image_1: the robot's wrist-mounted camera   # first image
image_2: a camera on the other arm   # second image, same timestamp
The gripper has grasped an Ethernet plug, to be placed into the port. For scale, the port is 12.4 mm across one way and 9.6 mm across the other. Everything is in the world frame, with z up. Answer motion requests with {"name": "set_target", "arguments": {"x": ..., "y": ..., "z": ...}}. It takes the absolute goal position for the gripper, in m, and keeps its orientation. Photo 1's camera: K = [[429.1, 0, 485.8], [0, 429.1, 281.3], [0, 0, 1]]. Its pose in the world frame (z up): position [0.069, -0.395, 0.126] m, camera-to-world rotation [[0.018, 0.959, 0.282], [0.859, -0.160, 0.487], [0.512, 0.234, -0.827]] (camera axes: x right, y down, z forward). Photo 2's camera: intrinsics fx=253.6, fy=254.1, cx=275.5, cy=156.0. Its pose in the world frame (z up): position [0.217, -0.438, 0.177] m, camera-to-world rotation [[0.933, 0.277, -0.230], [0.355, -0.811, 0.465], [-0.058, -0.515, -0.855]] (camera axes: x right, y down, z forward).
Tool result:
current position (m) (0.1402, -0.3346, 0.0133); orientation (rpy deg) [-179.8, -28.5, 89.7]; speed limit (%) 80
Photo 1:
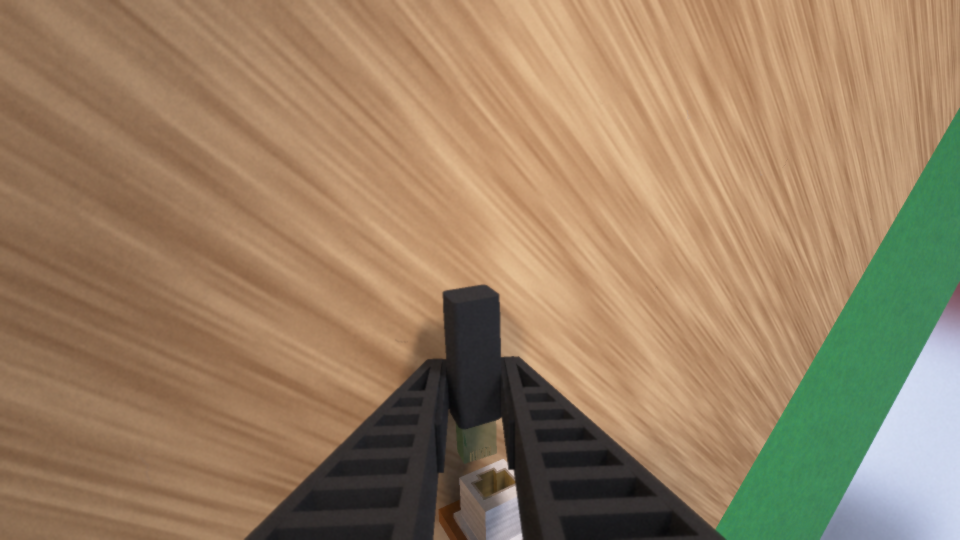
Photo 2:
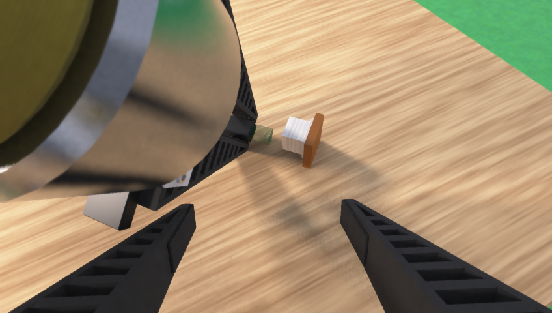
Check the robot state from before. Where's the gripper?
(0.1402, -0.3346, 0.0133)
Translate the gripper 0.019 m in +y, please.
{"name": "set_target", "arguments": {"x": 0.1402, "y": -0.3156, "z": 0.0133}}
